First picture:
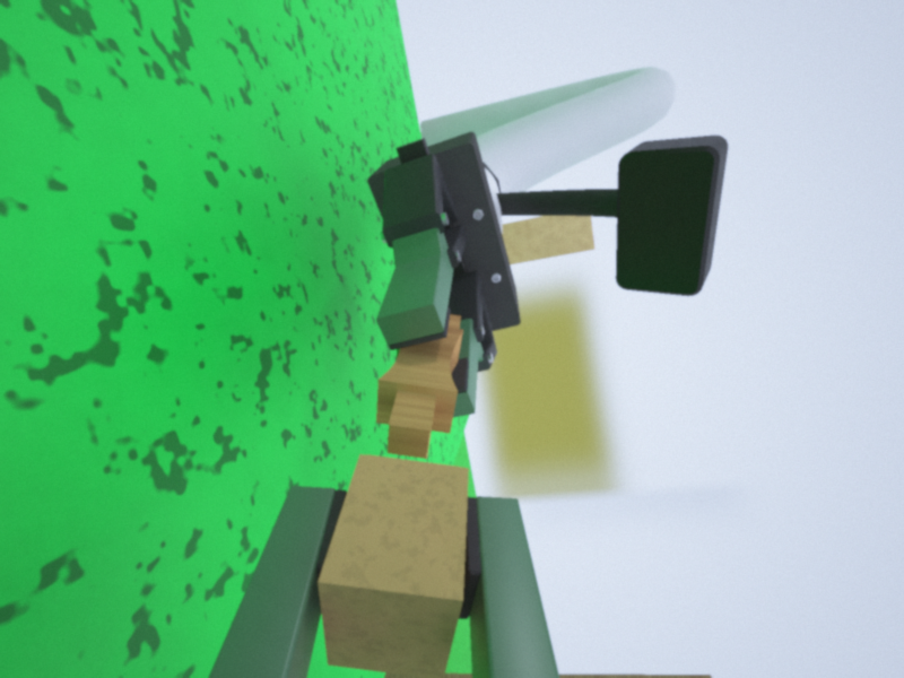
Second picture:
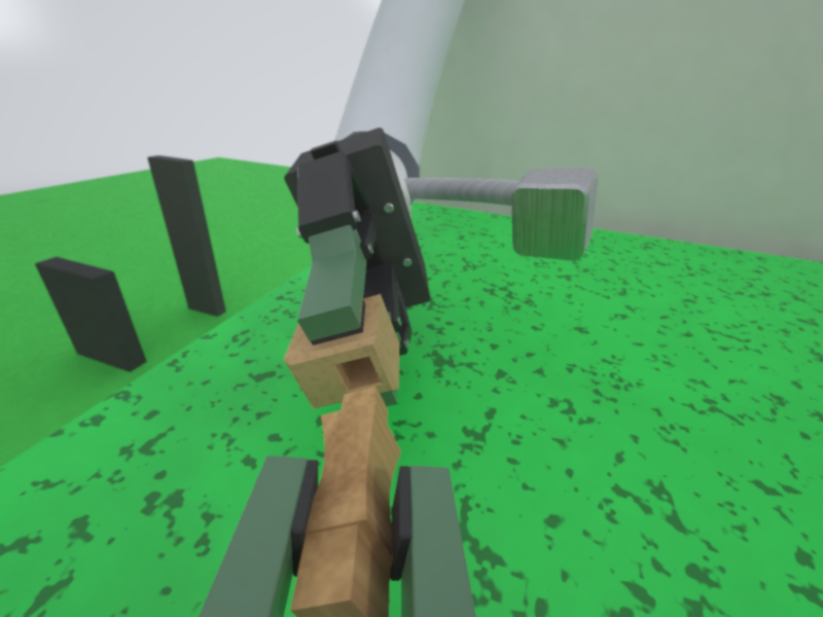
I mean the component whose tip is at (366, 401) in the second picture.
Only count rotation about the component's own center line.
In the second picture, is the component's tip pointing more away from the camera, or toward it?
Away

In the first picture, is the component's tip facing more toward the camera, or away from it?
Toward

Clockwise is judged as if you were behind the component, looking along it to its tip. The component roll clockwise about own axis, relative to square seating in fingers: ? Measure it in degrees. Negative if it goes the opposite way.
-25

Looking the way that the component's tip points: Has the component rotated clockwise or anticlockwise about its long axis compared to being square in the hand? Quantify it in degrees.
Anticlockwise, 25°

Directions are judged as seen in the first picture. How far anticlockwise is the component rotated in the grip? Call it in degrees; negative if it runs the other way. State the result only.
-25

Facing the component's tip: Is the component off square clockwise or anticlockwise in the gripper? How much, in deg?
Clockwise, 25°
